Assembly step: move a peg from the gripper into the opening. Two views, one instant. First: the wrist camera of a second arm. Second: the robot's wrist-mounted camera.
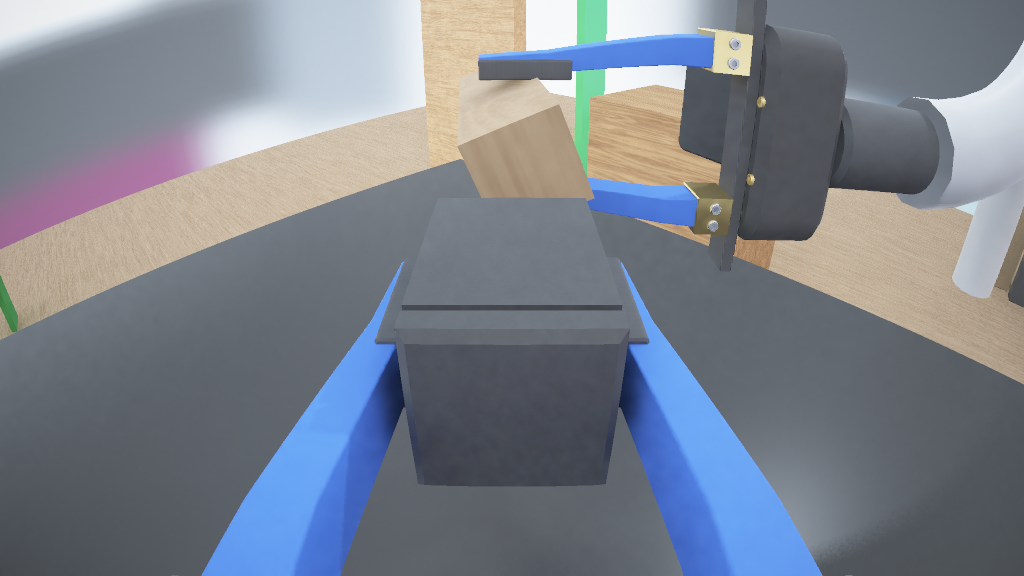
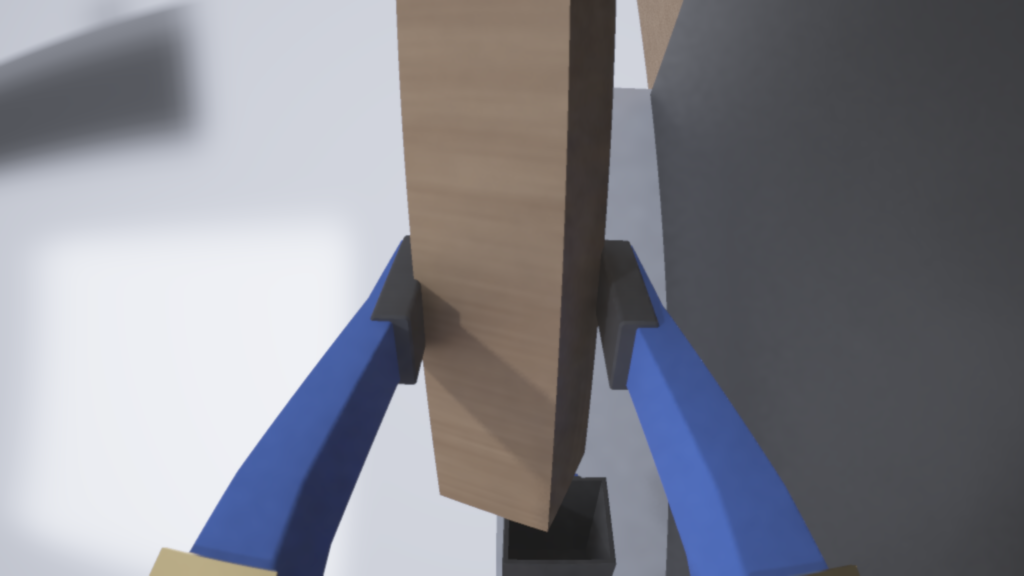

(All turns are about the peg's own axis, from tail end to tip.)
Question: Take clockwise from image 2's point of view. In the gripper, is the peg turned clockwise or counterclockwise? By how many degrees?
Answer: Clockwise, 22°
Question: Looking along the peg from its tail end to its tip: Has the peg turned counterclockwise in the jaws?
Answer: No
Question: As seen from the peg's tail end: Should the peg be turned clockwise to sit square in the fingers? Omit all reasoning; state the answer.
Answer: No
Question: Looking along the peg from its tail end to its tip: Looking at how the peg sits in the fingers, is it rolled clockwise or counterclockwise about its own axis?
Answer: Clockwise
